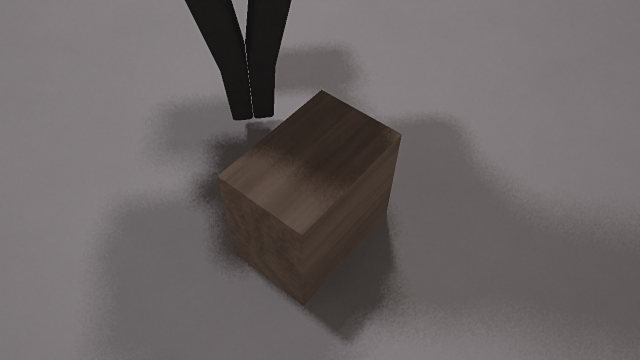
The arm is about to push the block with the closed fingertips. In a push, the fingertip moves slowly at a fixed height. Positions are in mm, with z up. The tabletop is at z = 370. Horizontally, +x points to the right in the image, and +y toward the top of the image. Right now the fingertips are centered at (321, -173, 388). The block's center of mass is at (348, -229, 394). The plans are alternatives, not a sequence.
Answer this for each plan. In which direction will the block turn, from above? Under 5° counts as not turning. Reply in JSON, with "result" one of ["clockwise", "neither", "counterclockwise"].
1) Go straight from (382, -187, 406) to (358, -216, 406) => {"result": "neither"}
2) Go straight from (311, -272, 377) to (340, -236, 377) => {"result": "neither"}
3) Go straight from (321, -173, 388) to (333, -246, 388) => {"result": "counterclockwise"}
